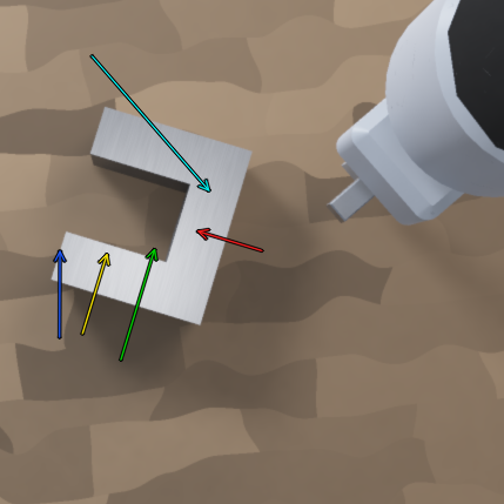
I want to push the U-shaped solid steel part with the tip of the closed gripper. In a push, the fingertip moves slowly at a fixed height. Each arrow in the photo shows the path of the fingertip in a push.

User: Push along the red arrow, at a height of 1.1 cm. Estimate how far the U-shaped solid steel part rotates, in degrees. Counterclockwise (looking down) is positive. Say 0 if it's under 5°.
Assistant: 0

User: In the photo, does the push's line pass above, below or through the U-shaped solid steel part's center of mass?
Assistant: Through it

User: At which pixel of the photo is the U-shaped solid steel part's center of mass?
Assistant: (161, 221)

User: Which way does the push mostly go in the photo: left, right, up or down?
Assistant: left

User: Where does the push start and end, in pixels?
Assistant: From (262, 250) to (198, 231)
